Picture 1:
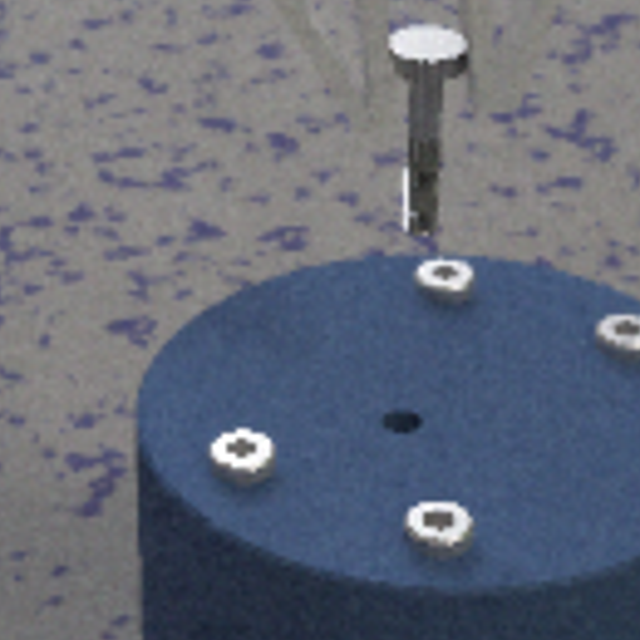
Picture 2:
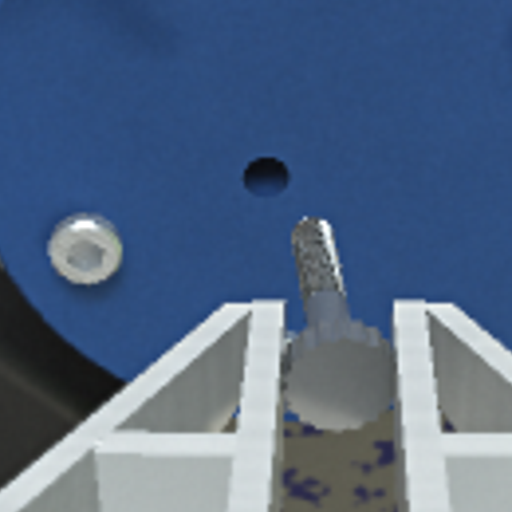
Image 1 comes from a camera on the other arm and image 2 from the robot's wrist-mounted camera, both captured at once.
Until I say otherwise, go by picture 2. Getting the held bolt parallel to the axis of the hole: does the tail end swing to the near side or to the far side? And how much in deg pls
0°
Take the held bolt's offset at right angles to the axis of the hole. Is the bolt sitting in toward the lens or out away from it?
in
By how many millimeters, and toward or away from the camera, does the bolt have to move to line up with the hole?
4.4 mm away from the camera.
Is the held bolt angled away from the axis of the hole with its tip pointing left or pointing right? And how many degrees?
0°
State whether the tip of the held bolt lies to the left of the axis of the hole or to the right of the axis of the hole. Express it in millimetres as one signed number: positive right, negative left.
2.7
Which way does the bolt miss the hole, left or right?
right
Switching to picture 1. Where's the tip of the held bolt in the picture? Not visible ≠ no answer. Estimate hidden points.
[421, 229]
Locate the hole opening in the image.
[401, 421]
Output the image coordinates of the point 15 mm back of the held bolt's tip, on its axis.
[426, 80]
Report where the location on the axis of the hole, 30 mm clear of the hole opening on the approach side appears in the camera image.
[409, 131]
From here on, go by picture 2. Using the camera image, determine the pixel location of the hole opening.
[266, 177]
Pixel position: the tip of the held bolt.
[311, 234]
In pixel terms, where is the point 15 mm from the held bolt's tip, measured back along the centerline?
[334, 352]
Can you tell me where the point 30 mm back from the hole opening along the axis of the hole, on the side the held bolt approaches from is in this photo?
[298, 391]
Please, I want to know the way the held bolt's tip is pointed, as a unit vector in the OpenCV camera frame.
[-0.11, -0.37, 0.92]
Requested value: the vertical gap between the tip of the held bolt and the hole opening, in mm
17.6 mm
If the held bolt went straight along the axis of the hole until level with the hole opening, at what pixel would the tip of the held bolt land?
[291, 125]
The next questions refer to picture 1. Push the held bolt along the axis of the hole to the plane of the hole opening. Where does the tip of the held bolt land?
[416, 392]
